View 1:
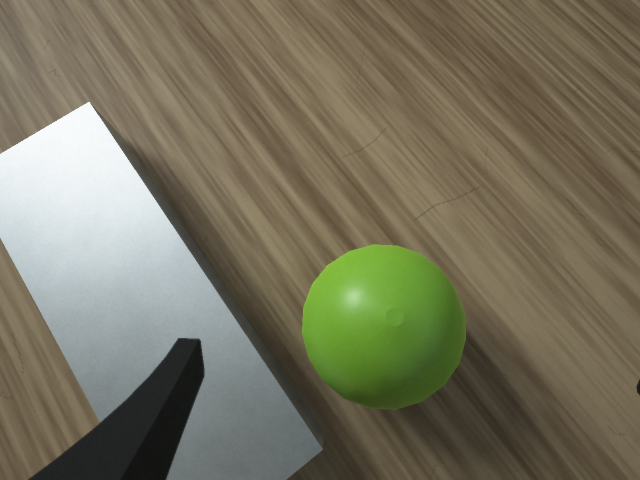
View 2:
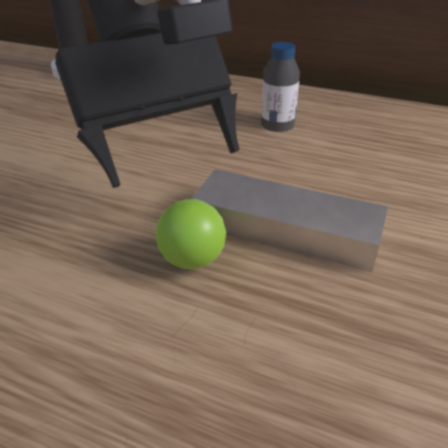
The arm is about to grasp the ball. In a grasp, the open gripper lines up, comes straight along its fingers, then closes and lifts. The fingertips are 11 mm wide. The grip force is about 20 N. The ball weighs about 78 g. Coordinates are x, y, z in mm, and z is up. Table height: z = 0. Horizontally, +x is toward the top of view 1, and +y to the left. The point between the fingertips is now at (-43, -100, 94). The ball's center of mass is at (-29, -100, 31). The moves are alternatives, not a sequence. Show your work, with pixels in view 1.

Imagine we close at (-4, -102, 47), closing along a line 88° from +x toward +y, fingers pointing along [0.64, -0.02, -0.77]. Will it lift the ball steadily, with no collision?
Open fingertips: (250, 247) and (527, 255)
Their height above the table: 47 mm
Way in: clear.
The fingers overlap it by 24 mm from their tips.
They meet a corner or a slope.
That's too steep for friction to hold.
Answer: No.

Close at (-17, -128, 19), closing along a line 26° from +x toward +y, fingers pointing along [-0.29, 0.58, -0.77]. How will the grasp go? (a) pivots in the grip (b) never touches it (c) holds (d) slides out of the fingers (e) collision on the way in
Open fingertips: (382, 196) and (506, 411)
Their height above the table: 19 mm
Way in: clear.
The fingers overlap it by 8 mm from their tips.
They meet a corner or a slope.
That's too steep for friction to hold.
Answer: d

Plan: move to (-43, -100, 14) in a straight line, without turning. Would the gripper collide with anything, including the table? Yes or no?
Path of the gripper's tip: (420, 363) to (377, 358)
Height above the table: 94 mm to 14 mm
After 59 mm, a finger hits the solid steel block at (235, 367).
Answer: Yes
